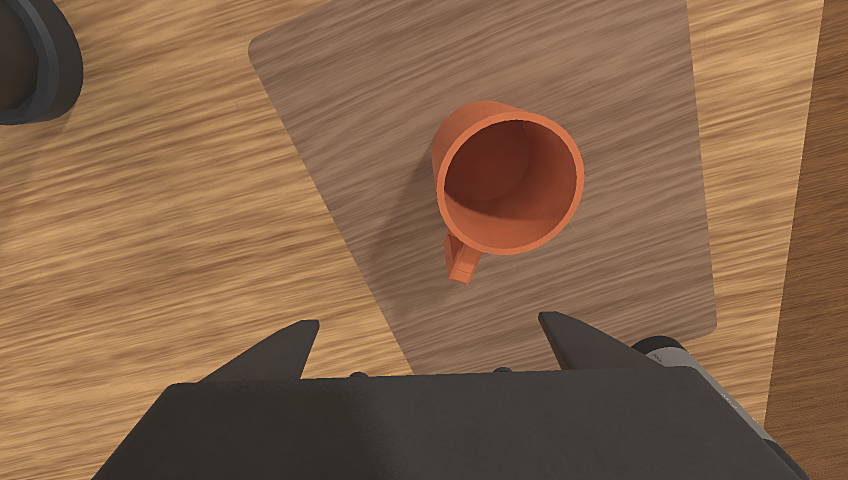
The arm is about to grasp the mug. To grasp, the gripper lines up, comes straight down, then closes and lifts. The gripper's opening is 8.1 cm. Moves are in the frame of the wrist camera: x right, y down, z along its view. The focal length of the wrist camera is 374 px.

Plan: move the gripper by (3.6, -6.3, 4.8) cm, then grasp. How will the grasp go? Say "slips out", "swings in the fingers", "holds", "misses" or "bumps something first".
holds

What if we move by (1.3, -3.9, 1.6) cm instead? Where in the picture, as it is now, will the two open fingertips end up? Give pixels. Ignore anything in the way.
(361, 221) and (557, 214)

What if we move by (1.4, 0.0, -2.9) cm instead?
(339, 345) and (615, 336)

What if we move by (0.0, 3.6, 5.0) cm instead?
(347, 372) and (507, 367)
